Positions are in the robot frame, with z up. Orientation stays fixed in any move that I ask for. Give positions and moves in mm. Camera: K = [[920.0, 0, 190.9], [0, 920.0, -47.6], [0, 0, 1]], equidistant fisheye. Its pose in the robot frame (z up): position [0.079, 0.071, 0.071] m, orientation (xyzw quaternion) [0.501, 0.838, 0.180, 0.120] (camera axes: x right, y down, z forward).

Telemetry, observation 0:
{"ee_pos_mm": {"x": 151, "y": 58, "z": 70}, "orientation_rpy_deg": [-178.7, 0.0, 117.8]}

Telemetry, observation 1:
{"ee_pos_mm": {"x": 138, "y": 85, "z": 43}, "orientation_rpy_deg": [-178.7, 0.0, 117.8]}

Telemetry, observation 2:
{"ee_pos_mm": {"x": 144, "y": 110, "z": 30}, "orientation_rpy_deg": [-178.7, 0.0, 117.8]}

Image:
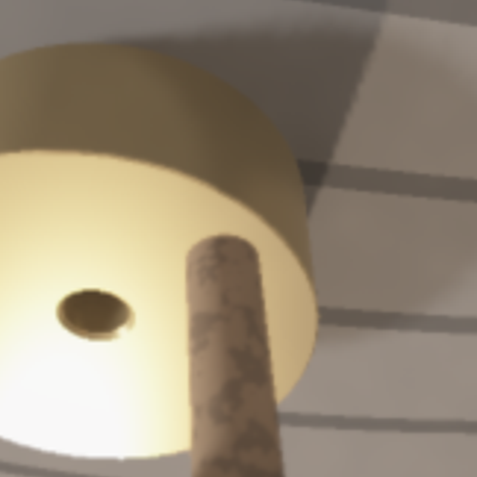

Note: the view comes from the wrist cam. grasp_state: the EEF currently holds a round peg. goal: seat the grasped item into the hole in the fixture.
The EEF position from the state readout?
{"x": 144, "y": 110, "z": 30}
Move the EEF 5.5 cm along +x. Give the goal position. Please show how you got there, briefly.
Now at {"x": 144, "y": 110, "z": 30}
Move by {"x": 55, "y": 0, "z": 0}
x: 144 + 55 = 199
y: 110 + 0 = 110
z: 30 + 0 = 30
Final answer: {"x": 199, "y": 110, "z": 30}
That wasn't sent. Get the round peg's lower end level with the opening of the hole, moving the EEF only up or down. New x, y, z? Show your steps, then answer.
Now at {"x": 144, "y": 110, "z": 30}
Move by {"x": 0, "y": 0, "z": -9}
x: 144 + 0 = 144
y: 110 + 0 = 110
z: 30 - 9 = 21
Final answer: {"x": 144, "y": 110, "z": 21}
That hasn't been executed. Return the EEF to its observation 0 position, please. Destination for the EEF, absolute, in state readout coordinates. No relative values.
{"x": 151, "y": 58, "z": 70}
